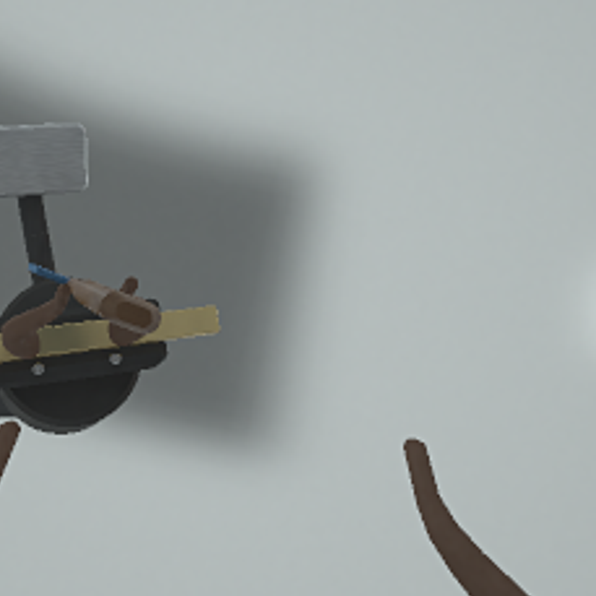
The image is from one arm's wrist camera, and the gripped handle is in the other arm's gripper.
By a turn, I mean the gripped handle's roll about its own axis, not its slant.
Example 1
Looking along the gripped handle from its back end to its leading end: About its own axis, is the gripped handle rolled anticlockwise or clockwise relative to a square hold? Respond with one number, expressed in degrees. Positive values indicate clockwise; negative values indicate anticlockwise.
-27.4
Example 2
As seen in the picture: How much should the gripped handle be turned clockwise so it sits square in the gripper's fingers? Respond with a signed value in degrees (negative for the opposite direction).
-27.4
